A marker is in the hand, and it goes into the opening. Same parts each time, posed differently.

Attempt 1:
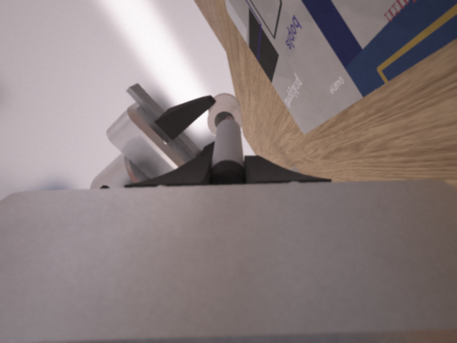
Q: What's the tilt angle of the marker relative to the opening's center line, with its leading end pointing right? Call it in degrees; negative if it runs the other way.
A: 1
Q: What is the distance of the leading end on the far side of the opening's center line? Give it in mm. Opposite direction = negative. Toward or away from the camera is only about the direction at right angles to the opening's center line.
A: -5
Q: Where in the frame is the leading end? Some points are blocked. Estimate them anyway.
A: [228, 115]
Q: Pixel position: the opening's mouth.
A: [224, 121]
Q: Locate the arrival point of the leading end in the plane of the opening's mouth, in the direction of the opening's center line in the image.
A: [228, 115]

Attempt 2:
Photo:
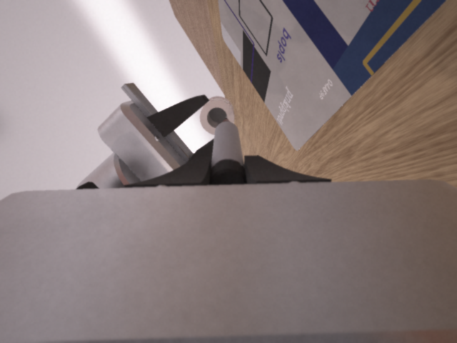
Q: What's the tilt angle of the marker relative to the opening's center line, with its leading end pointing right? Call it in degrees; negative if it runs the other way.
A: 1
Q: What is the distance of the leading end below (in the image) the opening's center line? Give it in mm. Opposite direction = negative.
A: 0
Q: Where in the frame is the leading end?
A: [226, 118]
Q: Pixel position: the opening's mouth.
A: [217, 117]
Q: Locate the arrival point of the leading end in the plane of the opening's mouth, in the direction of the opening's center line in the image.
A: [226, 118]

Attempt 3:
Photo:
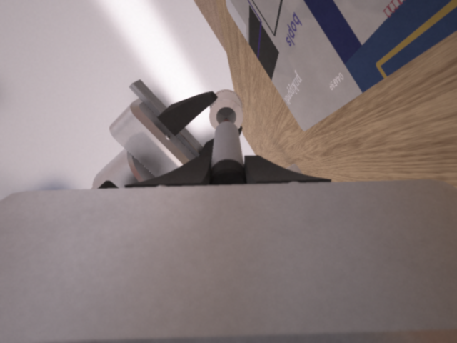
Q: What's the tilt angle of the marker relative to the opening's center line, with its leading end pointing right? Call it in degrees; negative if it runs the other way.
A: 0
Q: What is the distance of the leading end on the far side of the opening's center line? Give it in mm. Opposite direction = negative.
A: 0
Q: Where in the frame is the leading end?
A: [226, 118]
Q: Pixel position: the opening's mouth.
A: [226, 117]
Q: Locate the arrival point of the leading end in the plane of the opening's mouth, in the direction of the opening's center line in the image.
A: [226, 117]
